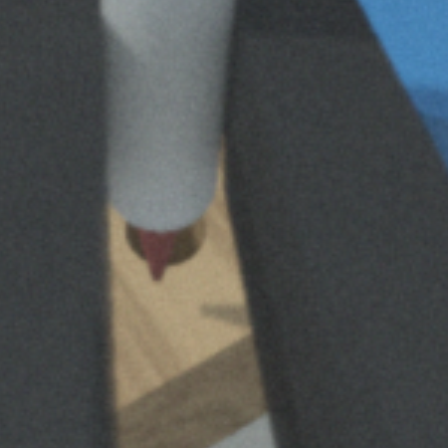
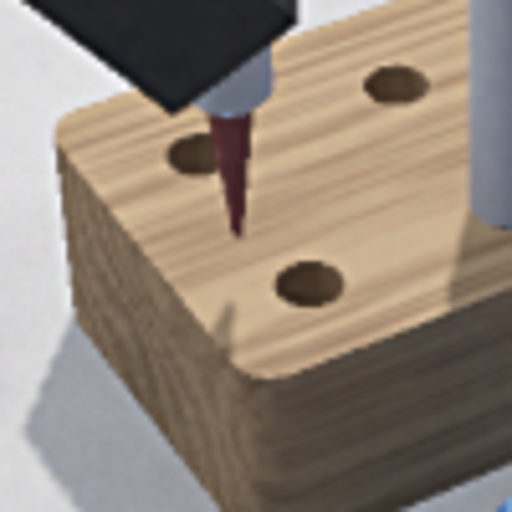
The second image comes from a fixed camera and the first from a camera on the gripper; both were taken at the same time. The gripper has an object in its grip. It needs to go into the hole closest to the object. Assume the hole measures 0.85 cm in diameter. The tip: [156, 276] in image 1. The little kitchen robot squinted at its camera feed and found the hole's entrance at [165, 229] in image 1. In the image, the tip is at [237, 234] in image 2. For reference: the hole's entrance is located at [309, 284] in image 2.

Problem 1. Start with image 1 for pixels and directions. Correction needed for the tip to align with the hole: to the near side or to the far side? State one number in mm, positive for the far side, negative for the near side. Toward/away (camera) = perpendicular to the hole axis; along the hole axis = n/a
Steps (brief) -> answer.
Image 1: tip at [156, 276], hole at [165, 229]
Image 2: tip at [237, 234], hole at [309, 284]
Let g be the gap along the axis, d the offset away from image 1's camera, and s the offset to the right in image 1
s ≈ -0.7 mm
In image 1 it looks -4.8 mm out along the axis: 0.41 g + 0.91 d = -4.8
In image 2 it looks 6.3 mm out along the axis: 0.74 g - 0.09 d - 0.67 s = 6.3
Solving: g = 6.9 mm, d = -8.4 mm
Final answer: 8.4
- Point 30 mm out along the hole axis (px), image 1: [171, 95]
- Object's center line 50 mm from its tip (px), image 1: [166, 31]
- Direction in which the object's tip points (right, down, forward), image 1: [0.01, 0.44, 0.90]
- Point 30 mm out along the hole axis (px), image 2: [300, 91]
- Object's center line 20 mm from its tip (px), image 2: [229, 105]
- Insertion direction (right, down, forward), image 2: [-0.10, 0.72, 0.68]
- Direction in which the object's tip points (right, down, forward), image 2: [-0.10, 0.72, 0.68]
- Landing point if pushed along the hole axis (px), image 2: [240, 277]
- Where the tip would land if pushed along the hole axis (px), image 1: [155, 303]
